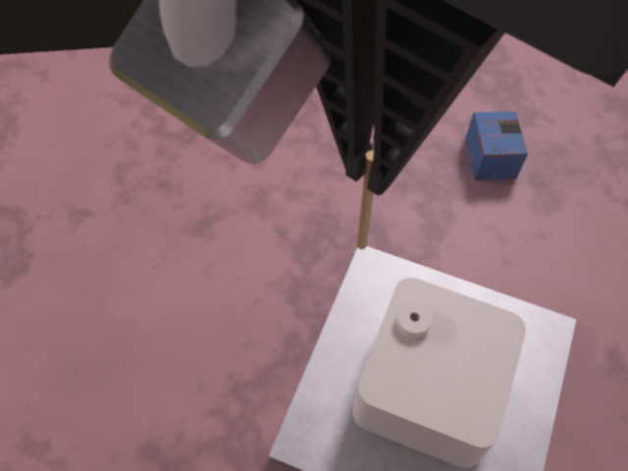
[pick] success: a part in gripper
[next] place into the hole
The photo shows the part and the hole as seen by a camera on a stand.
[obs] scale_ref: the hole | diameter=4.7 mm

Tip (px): (361, 245)
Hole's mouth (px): (414, 316)
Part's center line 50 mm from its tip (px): (368, 183)
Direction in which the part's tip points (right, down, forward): [0.00, 0.49, 0.87]
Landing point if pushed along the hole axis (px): (356, 279)

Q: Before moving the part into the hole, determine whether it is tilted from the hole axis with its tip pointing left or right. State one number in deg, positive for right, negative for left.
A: 1

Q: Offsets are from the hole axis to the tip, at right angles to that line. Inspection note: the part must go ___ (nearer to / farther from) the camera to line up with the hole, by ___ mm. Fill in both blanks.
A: Nearer to, 11.9 mm

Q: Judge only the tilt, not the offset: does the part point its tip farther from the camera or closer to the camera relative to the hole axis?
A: Farther

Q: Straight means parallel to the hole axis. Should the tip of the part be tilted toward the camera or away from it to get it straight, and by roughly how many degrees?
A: Toward the camera, 3°
